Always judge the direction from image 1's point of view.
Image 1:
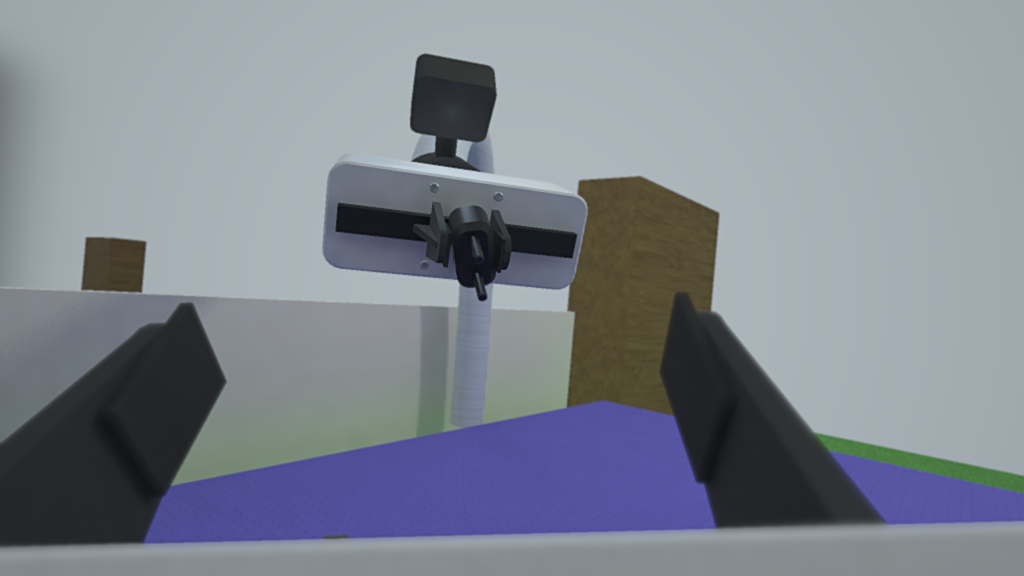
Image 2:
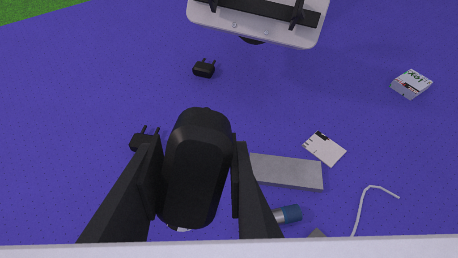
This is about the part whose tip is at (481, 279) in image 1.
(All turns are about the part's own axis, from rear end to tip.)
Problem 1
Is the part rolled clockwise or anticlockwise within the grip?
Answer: Anticlockwise
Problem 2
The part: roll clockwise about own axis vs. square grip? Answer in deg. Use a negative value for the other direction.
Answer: -16
